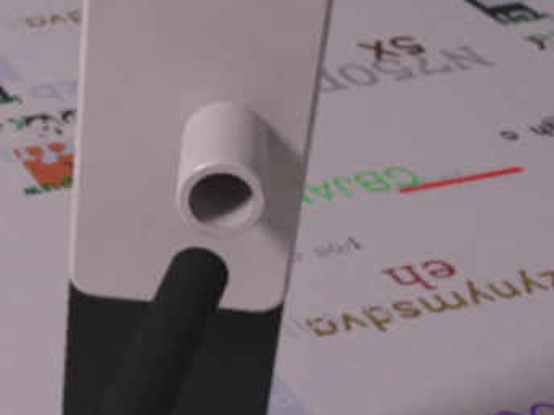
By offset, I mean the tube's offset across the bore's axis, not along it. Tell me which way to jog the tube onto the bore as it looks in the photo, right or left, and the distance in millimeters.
Right, 2.3 millimeters
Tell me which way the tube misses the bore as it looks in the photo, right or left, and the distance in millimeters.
Left, 2.3 millimeters
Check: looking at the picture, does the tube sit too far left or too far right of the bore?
Too far left
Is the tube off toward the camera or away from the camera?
away from the camera
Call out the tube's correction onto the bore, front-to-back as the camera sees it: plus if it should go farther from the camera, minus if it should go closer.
-4.9 mm
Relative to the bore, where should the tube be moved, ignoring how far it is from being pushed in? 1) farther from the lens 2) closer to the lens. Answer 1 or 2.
2
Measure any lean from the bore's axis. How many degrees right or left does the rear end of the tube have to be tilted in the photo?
11° right.
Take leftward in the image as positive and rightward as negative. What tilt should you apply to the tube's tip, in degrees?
11°
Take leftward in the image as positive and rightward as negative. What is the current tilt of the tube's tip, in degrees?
-11°
